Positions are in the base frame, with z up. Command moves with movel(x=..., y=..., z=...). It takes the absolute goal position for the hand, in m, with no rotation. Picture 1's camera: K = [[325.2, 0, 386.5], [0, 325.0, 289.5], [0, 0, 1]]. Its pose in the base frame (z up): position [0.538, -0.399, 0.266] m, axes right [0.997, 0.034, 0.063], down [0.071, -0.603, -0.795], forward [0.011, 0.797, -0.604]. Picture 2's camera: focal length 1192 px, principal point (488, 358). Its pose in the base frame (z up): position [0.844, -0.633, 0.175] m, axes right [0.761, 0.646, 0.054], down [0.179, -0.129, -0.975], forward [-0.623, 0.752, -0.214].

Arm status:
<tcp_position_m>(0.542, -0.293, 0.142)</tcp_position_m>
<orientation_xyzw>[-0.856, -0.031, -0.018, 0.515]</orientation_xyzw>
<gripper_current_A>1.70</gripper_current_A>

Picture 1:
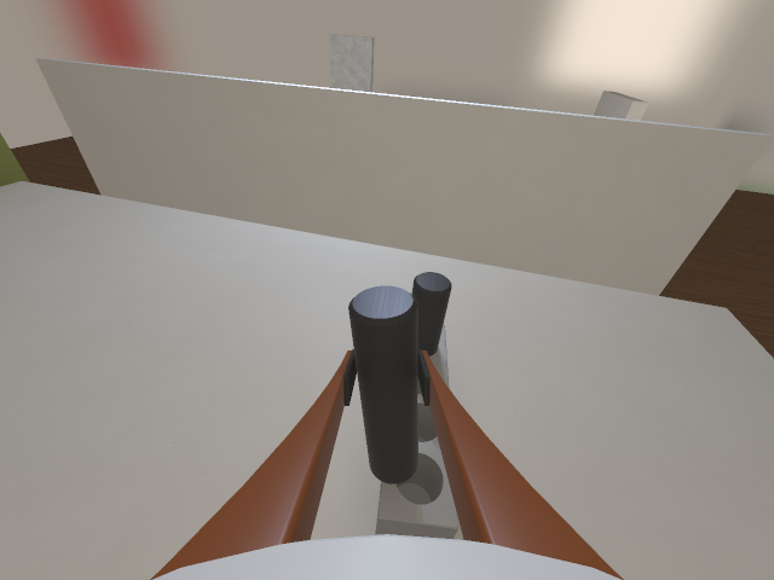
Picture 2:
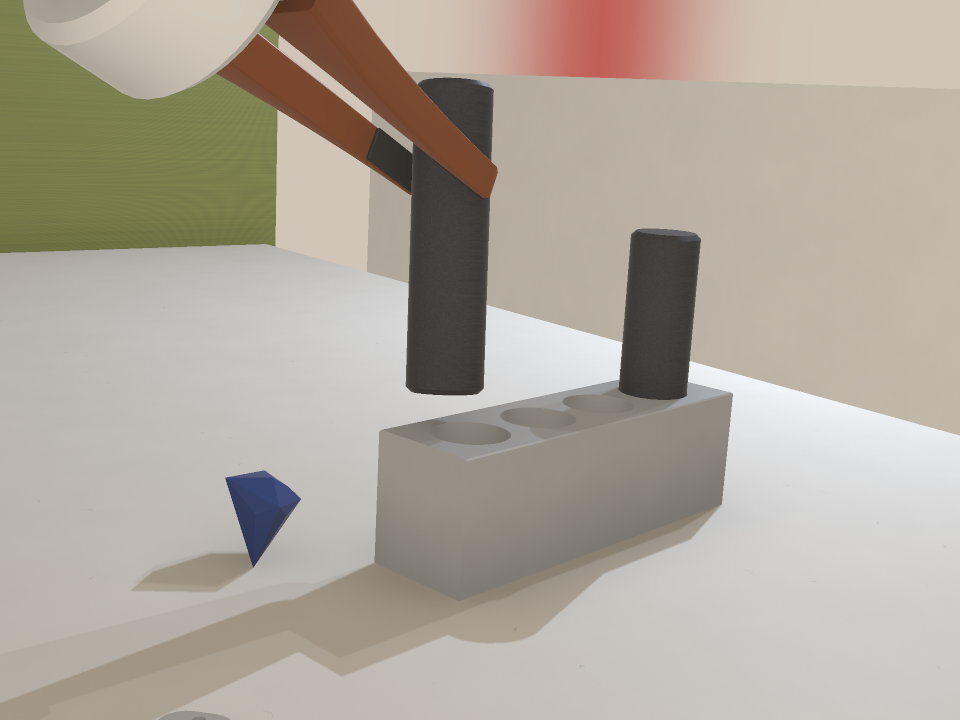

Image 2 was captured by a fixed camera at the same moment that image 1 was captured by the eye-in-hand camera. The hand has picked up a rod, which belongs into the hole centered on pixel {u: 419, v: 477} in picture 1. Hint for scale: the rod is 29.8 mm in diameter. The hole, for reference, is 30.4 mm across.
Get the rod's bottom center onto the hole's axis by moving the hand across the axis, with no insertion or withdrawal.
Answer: movel(x=0.559, y=-0.296, z=0.142)
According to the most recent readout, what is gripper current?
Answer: 1.70 A
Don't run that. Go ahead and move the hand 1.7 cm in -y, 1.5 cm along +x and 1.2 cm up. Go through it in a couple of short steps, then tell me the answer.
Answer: Now at (0.542, -0.293, 0.142)
Move by (0.015, -0.017, 0.012)
x: 0.542 + 0.015 = 0.557
y: -0.293 - 0.017 = -0.310
z: 0.142 + 0.012 = 0.154
So: movel(x=0.557, y=-0.310, z=0.154)
